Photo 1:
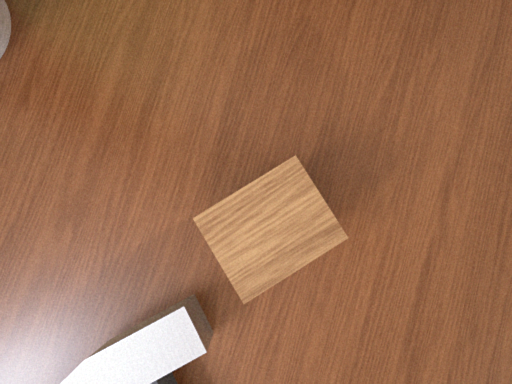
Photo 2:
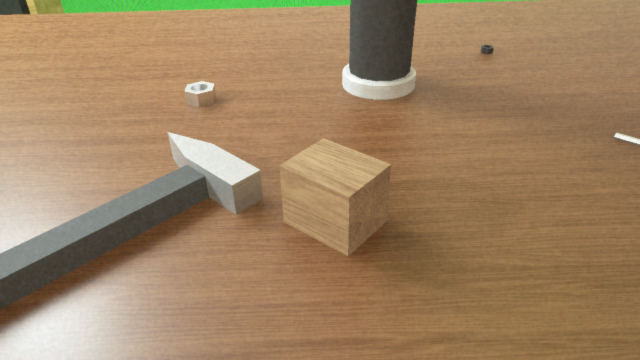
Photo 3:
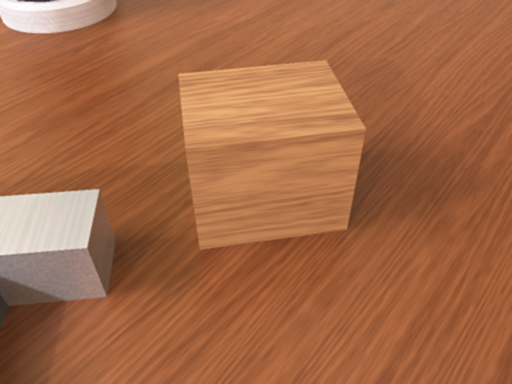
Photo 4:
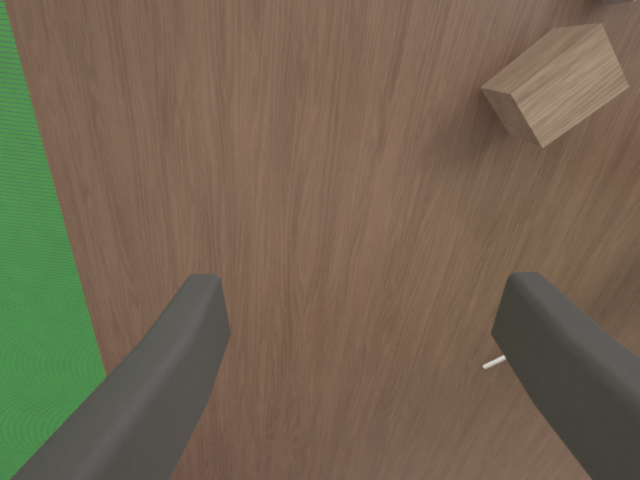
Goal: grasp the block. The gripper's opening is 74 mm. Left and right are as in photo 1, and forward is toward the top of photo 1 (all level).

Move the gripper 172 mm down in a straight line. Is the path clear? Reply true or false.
true
